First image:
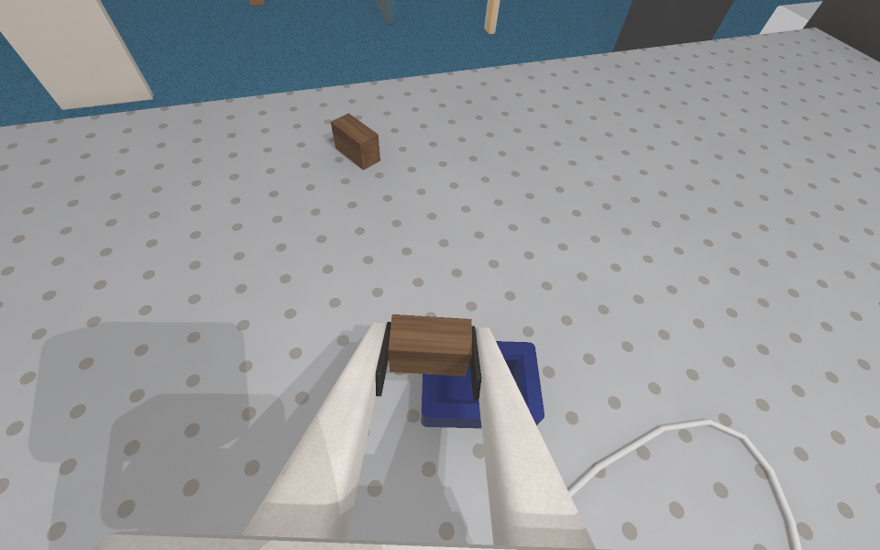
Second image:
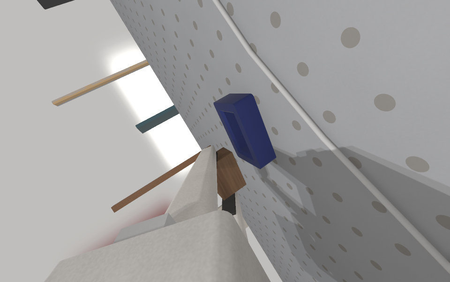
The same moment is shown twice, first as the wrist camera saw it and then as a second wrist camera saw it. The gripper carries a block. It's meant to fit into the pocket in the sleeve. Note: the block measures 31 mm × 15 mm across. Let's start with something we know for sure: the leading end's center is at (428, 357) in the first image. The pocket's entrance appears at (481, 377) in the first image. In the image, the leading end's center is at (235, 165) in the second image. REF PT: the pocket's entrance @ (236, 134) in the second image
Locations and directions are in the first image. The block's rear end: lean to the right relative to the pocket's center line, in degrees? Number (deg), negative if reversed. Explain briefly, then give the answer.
Leading end at (428, 357)
20 mm back along its center line: (431, 335)
If it were straight, that would be at (430, 335)
The difference has a component of 0.8 px to the right
At about 2.62 px/mm, that's 0.8 / 2.62 = 0.3 mm
Its rear end leans asin(0.3 / 20) = 1° that way, so its leading end points to the left
Final answer: 1

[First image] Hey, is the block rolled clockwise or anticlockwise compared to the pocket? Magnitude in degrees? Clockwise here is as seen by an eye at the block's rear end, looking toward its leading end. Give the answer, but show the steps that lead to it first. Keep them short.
Across its leading end, its midline runs from (391, 355) to (465, 359)
Matched to the pocket, that would run from (391, 355) to (465, 358)
So it's rolled about 1° clockwise
Final answer: clockwise, 1°
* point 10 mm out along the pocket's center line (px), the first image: (484, 368)
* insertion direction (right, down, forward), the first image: [-0.05, 0.58, 0.81]
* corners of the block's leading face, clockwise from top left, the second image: (223, 146), (232, 152), (246, 184), (237, 177)
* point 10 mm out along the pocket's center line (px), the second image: (225, 141)
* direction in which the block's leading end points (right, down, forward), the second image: [0.82, -0.50, 0.28]
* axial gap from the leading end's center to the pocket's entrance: 9.8 mm
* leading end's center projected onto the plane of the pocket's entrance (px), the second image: (244, 158)
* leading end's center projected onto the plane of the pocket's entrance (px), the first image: (427, 366)

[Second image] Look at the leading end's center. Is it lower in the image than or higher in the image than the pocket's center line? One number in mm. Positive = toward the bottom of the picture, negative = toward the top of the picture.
18.9

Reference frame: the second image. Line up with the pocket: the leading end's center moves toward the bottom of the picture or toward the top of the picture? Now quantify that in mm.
up, 18.9 mm
